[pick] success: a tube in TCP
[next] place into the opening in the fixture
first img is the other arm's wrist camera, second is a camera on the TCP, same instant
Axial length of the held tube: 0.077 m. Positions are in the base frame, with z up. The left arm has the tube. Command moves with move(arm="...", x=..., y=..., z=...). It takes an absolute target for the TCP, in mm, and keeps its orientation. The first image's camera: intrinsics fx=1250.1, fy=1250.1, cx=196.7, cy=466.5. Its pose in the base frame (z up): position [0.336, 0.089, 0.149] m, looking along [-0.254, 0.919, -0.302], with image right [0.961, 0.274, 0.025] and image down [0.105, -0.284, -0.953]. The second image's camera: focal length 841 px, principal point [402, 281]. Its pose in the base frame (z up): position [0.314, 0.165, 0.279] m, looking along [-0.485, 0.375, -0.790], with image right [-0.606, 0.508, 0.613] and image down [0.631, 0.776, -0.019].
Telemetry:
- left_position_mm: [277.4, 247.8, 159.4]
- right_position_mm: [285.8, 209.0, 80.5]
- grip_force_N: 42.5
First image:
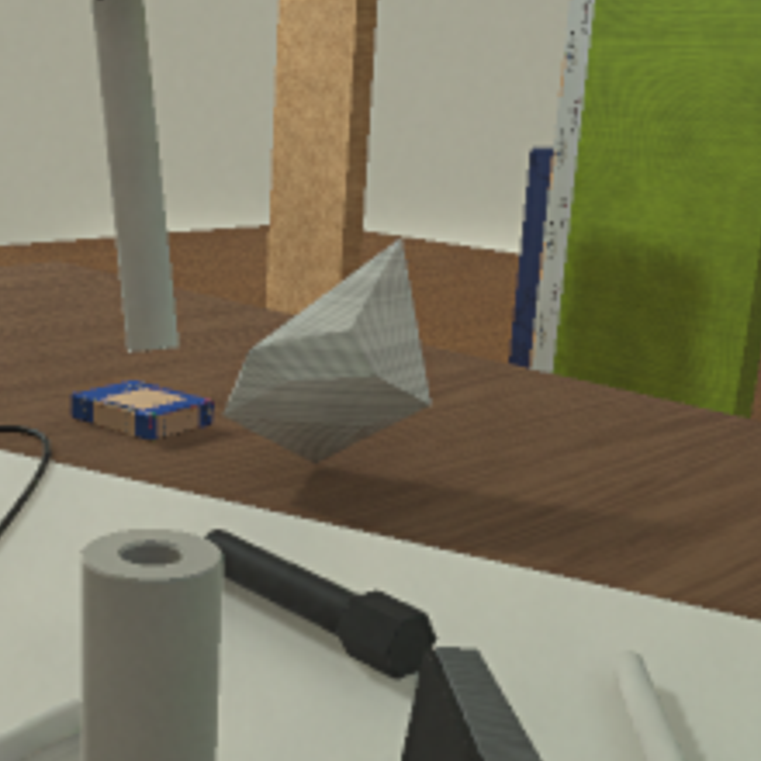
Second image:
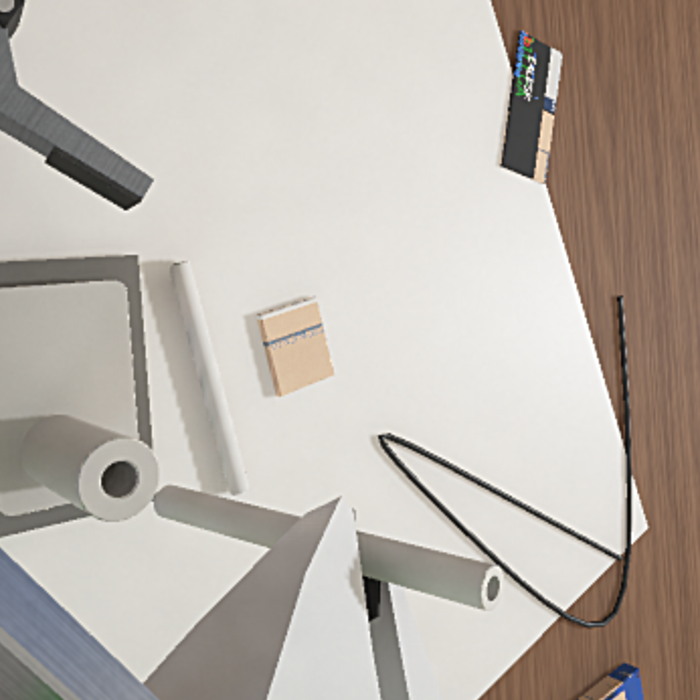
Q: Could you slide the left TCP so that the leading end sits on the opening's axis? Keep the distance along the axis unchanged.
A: move(arm="left", x=277.5, y=248.1, z=159.4)
